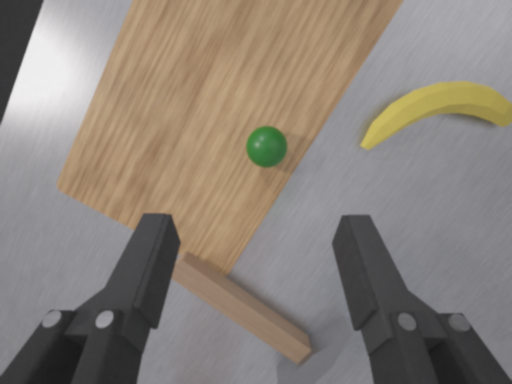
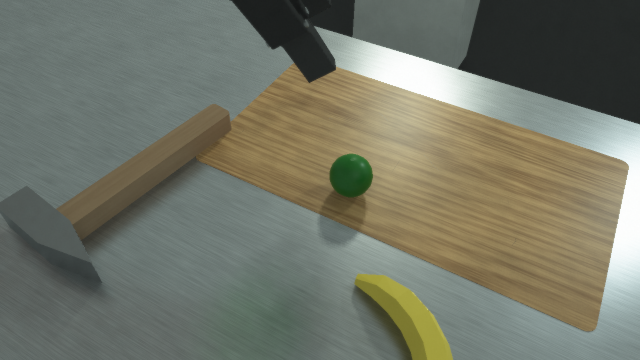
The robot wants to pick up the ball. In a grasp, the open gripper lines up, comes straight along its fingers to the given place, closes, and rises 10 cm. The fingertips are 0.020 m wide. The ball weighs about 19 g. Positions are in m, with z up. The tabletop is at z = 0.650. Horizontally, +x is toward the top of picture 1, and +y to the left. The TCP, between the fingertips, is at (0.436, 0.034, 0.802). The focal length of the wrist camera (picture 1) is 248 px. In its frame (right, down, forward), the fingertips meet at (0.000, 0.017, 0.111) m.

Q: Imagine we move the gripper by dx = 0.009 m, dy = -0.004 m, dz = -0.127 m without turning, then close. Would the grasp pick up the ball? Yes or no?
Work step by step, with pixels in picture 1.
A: Open fingertips: (222, 168) and (298, 168)
Their height above the table: 0.025 m
Way in: clear.
The fingers overlap it by 0.004 m from their tips.
They meet a corner or a slope.
That's too steep for friction to hold.
Answer: No
